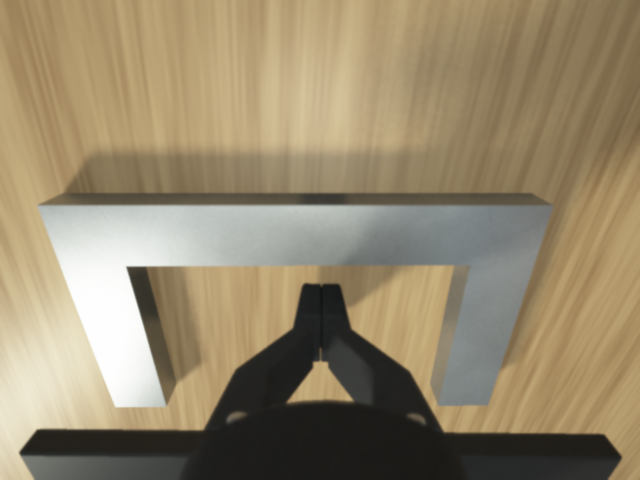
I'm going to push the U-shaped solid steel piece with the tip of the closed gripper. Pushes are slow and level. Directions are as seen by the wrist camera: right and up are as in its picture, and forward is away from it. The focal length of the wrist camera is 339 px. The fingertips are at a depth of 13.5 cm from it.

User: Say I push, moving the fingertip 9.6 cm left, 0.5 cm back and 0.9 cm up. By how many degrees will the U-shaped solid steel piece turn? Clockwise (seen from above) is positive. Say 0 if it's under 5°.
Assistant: 0
